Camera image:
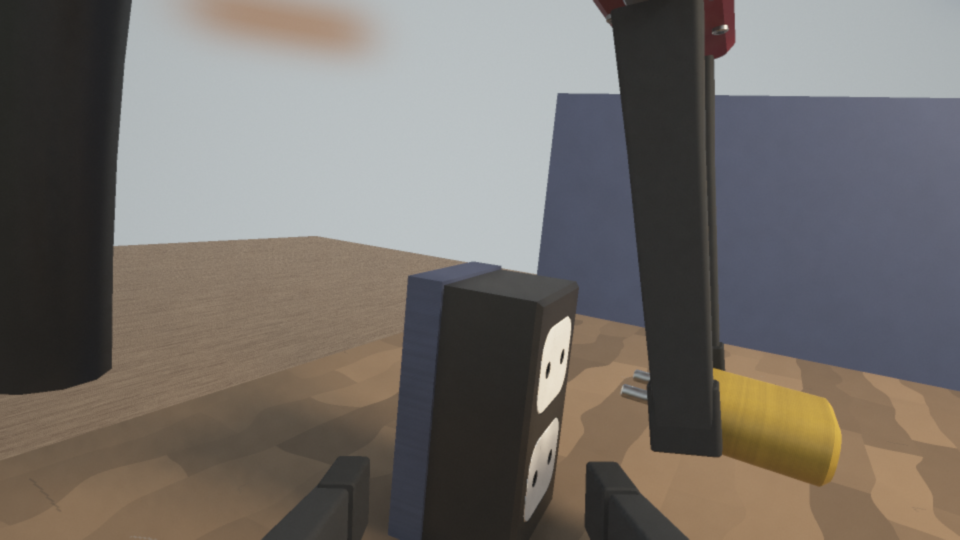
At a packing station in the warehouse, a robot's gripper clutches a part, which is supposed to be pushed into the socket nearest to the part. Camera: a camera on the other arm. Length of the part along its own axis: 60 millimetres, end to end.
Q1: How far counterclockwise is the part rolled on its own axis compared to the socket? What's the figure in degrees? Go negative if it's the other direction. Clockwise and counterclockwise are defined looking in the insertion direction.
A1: 0
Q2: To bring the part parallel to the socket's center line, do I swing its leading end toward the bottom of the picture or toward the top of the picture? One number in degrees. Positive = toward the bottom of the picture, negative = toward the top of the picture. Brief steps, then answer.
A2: Leading end at (628, 382)
50 mm back along its center line: (792, 430)
If it were straight, that would be at (793, 418)
The difference has a component of 12.0 px toward the bottom of the picture
At about 3.32 px/mm, that's 12.0 / 3.32 = 3.6 mm
Its tail end leans asin(3.6 / 50) = 4° that way, so its leading end points toward the top of the picture
So: 4
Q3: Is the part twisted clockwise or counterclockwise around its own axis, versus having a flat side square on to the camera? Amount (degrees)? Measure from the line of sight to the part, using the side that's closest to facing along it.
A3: counterclockwise, 19°
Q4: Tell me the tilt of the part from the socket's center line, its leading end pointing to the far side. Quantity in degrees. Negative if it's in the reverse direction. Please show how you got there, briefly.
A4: If it were straight, the part would be seen about 84° from end-on
It's seen about 82° from end-on
Its tail end leans 84 - 82 = 2° to the near side, so its leading end points to the far side
So: 2
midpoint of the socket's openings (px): (555, 363)
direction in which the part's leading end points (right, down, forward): [-0.88, -0.21, 0.43]
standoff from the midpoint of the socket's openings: 25.9 mm
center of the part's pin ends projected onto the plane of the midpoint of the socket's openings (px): (555, 365)
